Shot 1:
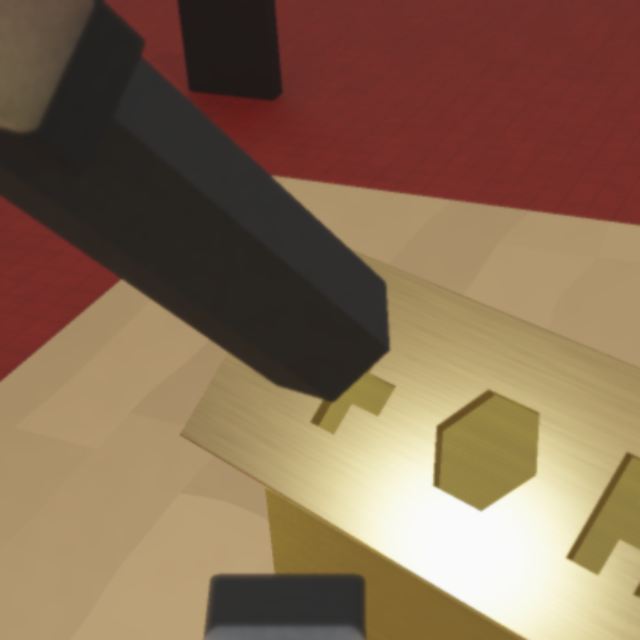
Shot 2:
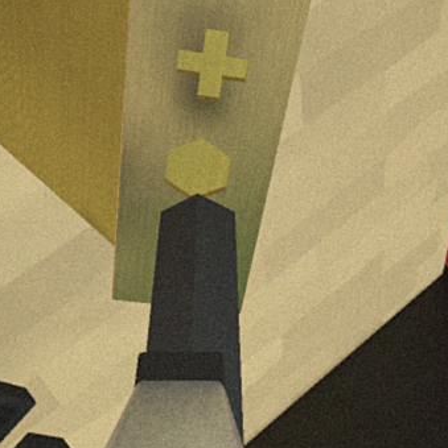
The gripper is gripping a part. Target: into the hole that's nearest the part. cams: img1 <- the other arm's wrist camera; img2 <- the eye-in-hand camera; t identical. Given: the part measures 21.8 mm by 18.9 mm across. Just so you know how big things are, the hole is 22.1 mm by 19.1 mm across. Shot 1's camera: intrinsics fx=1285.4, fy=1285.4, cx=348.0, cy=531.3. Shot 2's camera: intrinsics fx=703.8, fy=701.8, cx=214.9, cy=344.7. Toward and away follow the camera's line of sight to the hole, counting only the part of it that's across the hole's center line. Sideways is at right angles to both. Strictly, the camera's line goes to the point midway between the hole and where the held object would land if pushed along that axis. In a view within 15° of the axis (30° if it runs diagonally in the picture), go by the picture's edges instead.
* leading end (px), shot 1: [330, 334]
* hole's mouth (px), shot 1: [484, 449]
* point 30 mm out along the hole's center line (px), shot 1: [400, 381]
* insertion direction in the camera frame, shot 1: [0.50, 0.28, 0.82]
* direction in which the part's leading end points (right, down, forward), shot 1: [0.50, 0.28, 0.82]
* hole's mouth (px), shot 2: [197, 170]
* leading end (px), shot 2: [198, 230]
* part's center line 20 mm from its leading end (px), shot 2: [196, 277]
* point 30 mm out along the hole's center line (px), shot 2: [195, 224]
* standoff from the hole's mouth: 41.9 mm
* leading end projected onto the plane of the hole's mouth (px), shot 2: [200, 152]
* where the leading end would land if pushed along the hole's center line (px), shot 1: [457, 435]

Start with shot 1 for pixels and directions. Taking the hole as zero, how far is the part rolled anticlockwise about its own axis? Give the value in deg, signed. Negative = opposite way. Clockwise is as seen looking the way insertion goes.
8

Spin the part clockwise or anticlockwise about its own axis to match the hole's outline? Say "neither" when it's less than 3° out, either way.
clockwise

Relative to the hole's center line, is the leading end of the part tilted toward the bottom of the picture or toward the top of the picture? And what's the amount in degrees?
0°

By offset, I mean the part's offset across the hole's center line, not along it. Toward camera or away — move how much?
6.2 mm toward the camera.

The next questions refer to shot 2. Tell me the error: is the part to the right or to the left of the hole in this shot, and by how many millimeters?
To the right, 0.7 millimeters

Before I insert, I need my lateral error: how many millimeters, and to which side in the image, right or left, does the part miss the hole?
0.7 mm, right
